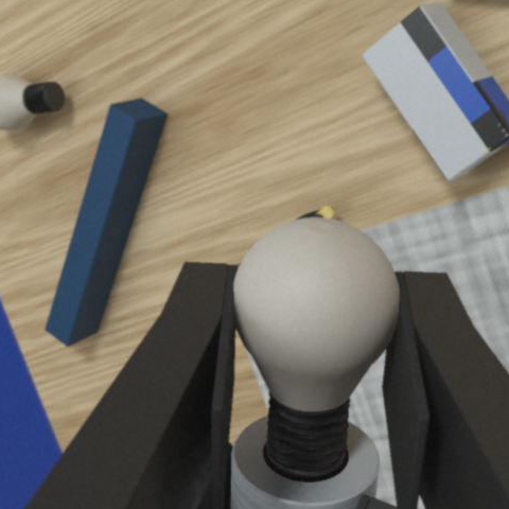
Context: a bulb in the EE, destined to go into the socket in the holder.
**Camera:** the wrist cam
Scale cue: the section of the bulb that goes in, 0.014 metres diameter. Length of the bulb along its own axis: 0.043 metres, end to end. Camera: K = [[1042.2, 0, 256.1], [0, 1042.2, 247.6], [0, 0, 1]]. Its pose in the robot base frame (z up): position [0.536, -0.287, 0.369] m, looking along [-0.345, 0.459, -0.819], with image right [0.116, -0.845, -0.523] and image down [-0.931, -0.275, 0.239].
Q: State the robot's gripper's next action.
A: It's lined up and straight, so guide it straight in.
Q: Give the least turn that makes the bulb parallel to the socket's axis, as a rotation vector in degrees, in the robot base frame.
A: [0, 0, 0]
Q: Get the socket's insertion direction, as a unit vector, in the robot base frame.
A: [-0.99, 0.00, -0.16]
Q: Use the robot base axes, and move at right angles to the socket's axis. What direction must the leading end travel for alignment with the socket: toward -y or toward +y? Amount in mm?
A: 0 mm
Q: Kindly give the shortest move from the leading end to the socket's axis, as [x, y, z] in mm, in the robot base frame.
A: [0.0, 0.0, -0.1]
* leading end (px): x=305, y=452
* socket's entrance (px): x=305, y=453
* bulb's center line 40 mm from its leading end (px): x=318, y=247
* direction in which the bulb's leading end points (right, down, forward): [-0.03, 0.88, 0.47]
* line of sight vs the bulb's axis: 50.9 deg
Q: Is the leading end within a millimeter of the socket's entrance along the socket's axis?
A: yes
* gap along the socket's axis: 0 mm
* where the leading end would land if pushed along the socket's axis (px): x=305, y=453
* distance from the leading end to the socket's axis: 0 mm
